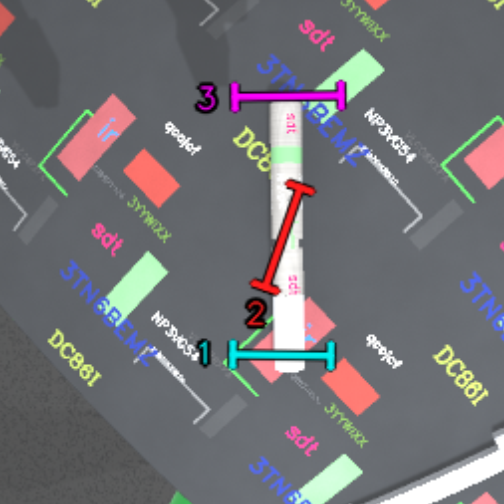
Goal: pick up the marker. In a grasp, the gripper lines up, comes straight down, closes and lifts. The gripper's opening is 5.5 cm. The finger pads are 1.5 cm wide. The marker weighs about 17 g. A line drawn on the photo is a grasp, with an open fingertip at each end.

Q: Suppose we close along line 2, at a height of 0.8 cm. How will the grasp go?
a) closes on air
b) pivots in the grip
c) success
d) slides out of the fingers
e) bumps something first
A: e
